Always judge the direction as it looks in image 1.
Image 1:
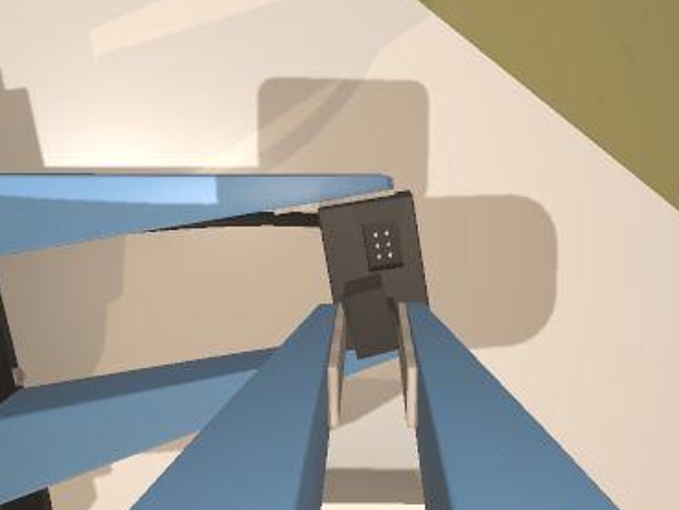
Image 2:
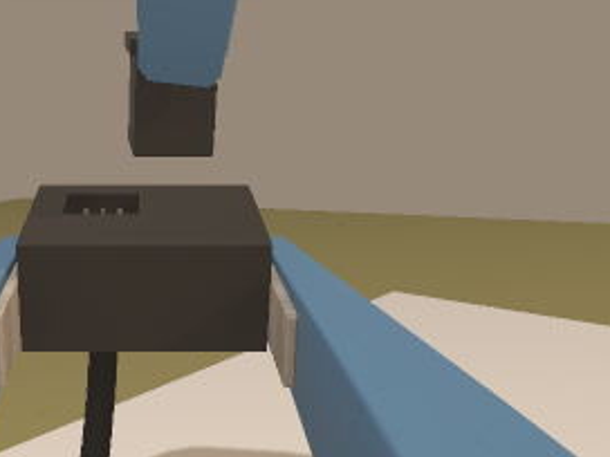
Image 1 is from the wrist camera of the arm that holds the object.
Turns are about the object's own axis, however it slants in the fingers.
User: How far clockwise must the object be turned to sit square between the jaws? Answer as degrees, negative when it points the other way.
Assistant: +15
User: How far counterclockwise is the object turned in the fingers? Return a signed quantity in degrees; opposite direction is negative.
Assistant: +15
